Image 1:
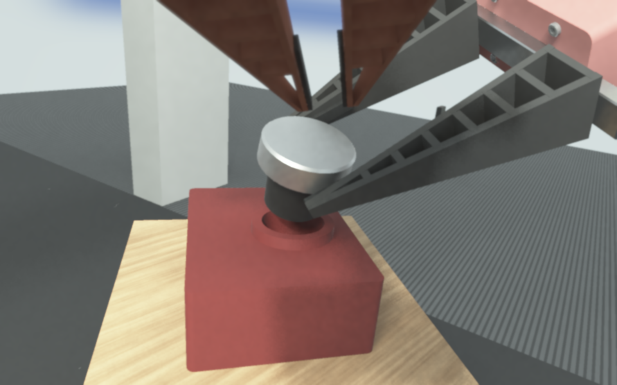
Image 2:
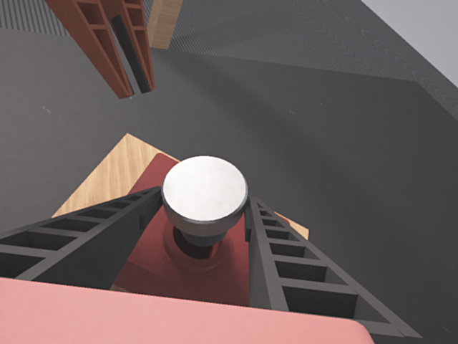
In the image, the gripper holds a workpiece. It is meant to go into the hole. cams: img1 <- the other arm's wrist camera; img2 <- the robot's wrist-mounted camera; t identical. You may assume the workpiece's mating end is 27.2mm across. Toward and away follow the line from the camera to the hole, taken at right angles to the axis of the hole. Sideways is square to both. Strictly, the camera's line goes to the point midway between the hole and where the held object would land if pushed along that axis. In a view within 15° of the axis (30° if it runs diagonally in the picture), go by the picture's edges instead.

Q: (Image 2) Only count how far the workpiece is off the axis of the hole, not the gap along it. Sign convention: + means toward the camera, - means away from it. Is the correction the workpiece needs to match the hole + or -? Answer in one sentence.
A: The correction is +.

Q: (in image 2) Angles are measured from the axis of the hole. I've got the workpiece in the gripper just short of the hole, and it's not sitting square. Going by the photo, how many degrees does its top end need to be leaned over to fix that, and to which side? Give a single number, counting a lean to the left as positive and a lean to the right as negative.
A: -17.8°

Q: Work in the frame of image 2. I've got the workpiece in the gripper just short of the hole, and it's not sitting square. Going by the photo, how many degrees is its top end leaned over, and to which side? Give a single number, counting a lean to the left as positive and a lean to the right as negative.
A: 17.8°

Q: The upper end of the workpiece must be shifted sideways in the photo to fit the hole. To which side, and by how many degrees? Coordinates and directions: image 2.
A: Right, 17.8°
